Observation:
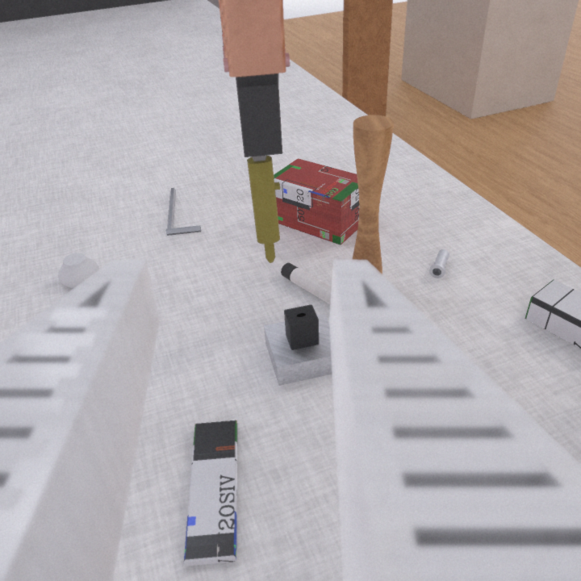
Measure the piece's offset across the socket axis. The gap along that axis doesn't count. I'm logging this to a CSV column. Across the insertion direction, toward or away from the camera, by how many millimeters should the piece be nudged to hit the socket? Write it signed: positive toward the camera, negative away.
8.1
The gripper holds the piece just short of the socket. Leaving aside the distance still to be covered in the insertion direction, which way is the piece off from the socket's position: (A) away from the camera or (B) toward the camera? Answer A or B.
A
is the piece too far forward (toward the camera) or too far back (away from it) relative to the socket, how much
too far back, 8.1 mm
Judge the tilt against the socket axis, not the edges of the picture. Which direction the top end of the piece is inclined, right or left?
It is inclined to the left.
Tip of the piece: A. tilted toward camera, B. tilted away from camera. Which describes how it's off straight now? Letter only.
A
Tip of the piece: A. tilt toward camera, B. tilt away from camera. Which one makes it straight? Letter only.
B
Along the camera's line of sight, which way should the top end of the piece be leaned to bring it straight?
Toward the camera
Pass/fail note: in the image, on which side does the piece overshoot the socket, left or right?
Left
